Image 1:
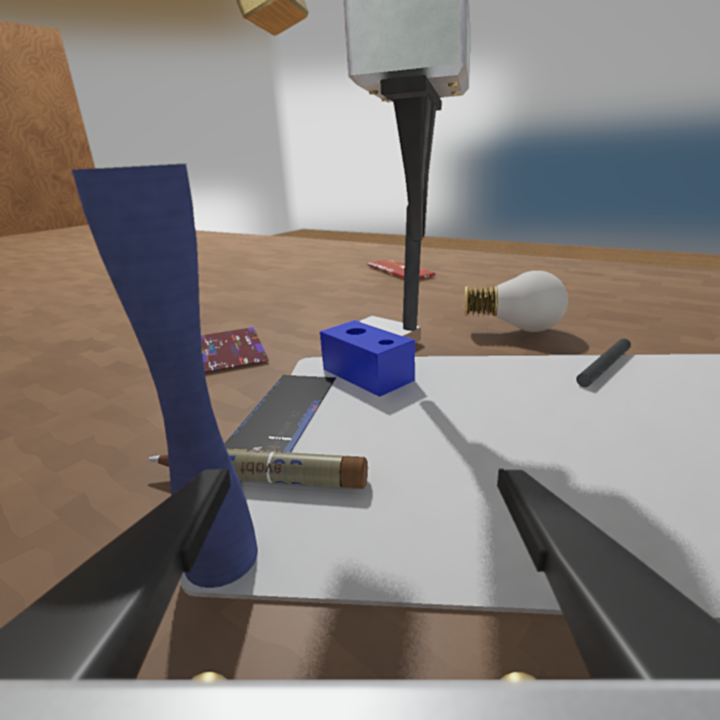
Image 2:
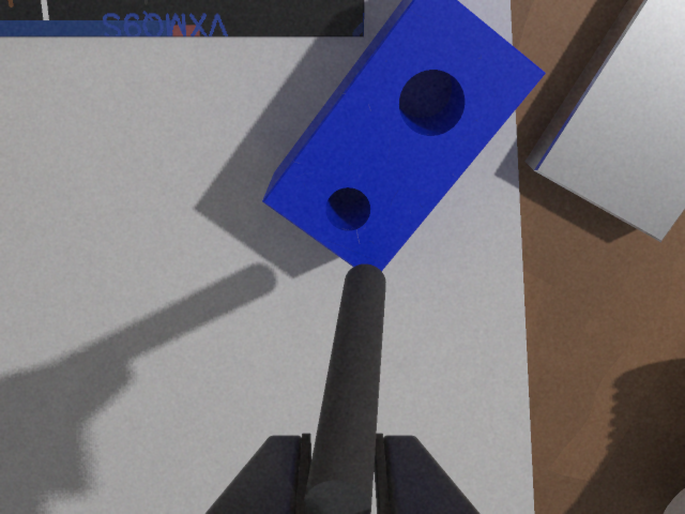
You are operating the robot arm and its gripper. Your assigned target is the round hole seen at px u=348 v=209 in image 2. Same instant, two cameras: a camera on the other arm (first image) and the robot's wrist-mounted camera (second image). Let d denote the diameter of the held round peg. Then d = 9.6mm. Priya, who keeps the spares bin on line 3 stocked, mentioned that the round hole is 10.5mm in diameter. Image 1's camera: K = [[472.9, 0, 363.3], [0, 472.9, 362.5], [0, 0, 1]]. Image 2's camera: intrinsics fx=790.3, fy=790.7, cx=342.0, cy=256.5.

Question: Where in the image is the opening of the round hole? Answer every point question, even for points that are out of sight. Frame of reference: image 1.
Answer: [386, 342]

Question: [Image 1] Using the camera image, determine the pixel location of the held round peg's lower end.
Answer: [409, 328]

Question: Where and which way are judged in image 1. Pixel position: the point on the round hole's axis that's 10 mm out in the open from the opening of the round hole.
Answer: [385, 327]

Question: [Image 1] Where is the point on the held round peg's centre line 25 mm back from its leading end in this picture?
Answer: [411, 291]

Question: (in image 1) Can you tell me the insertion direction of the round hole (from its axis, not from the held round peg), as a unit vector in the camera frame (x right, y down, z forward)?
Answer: [0.05, 0.91, 0.40]

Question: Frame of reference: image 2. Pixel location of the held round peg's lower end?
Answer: [365, 283]

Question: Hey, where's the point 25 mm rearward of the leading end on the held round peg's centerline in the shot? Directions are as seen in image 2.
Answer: [358, 334]

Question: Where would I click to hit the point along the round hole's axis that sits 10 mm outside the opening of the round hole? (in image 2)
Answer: [347, 221]

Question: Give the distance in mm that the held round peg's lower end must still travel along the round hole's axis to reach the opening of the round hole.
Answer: 8.7 mm

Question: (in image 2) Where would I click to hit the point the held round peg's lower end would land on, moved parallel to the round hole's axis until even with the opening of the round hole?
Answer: [364, 269]

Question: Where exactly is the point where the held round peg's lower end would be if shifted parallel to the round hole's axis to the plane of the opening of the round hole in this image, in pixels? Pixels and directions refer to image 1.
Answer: [409, 340]

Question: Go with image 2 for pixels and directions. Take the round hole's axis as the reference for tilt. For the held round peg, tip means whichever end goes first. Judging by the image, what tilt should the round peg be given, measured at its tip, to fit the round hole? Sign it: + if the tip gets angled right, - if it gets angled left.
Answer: -4°

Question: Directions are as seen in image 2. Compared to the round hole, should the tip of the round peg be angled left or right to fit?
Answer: Left.

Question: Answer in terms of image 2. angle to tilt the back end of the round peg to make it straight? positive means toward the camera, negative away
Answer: +3°

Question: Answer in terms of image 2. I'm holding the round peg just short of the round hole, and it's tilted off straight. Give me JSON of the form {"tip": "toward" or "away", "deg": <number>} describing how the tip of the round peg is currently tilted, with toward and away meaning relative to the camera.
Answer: {"tip": "toward", "deg": 3}

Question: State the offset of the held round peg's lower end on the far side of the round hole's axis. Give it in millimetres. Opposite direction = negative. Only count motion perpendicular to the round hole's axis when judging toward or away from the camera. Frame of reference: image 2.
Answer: 15.1
